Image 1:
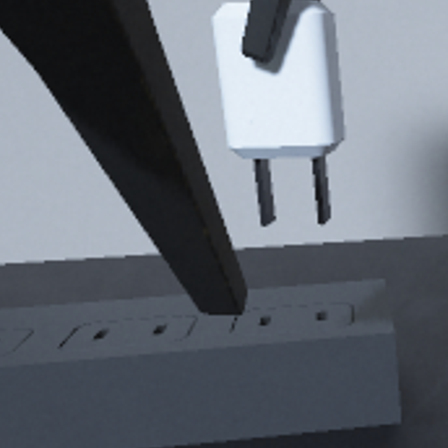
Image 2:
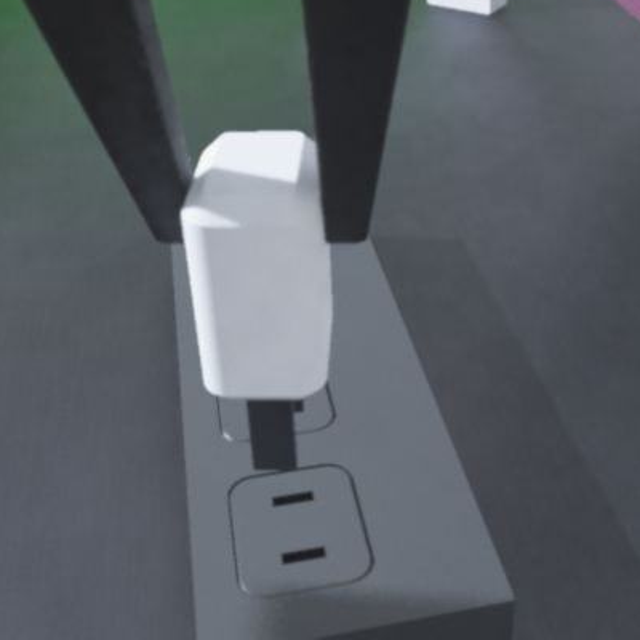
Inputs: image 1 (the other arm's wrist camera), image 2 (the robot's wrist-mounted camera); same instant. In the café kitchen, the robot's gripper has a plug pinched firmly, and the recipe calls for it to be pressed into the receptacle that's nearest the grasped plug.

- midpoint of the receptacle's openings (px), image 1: (293, 318)
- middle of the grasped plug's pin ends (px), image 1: (296, 223)
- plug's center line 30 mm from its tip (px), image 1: (281, 84)
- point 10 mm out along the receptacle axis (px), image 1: (288, 276)
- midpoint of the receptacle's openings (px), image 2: (298, 526)
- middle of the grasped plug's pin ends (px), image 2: (280, 438)
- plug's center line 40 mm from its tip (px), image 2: (259, 206)
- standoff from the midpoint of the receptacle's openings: 22.4 mm
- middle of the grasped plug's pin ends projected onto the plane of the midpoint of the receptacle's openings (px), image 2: (289, 542)
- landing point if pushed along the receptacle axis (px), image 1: (307, 319)
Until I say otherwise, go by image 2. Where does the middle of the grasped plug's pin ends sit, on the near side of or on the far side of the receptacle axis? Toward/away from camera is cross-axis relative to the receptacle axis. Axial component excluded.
near side
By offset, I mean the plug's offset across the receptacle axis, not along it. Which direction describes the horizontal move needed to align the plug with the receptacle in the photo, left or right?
Right
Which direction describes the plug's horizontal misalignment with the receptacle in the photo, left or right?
Left
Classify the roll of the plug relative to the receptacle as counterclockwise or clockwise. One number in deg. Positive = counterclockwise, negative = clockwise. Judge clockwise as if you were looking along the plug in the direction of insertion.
-12
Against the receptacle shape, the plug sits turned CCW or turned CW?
CW
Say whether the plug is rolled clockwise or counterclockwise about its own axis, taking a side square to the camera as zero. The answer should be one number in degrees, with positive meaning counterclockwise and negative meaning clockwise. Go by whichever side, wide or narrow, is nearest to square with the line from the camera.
-9
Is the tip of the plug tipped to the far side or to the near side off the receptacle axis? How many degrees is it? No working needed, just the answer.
0°
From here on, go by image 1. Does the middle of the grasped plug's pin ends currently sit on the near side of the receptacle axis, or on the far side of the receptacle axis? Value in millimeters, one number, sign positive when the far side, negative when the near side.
-2.2
